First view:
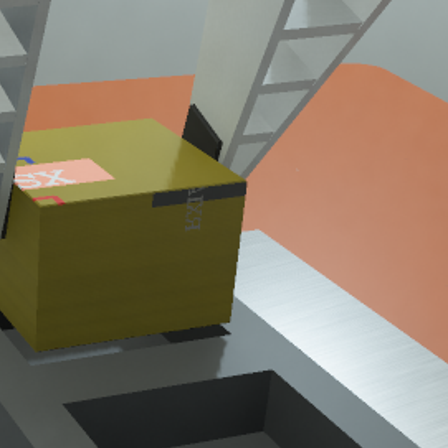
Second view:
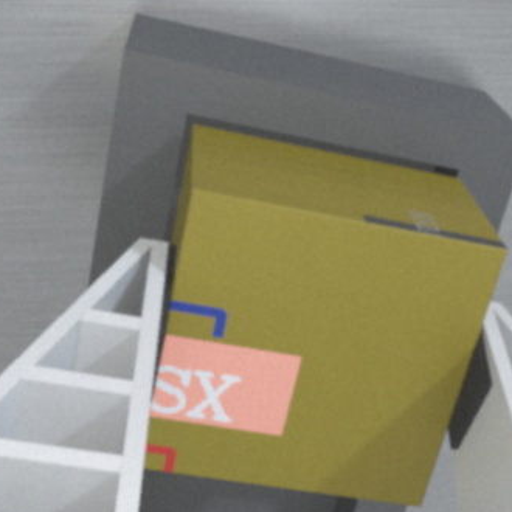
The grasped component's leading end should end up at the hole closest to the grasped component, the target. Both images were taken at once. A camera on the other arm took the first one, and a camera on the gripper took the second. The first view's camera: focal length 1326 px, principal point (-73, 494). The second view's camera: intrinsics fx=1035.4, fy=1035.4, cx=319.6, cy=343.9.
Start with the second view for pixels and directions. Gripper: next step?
It's lined up and straight, so guide it straight in.
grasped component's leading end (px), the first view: (92, 296)
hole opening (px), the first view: (90, 306)
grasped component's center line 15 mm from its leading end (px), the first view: (97, 222)
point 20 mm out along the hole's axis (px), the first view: (96, 208)
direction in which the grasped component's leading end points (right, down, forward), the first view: [0.01, 0.84, 0.54]
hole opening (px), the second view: (295, 269)
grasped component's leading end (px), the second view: (298, 275)
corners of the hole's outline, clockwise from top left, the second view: (186, 113), (459, 169), (387, 402), (141, 363)
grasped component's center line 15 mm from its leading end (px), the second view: (307, 319)
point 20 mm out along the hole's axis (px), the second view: (307, 329)
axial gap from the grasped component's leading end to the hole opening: 2 mm
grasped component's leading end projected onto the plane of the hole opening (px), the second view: (297, 270)
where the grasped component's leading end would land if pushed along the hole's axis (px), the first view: (92, 306)
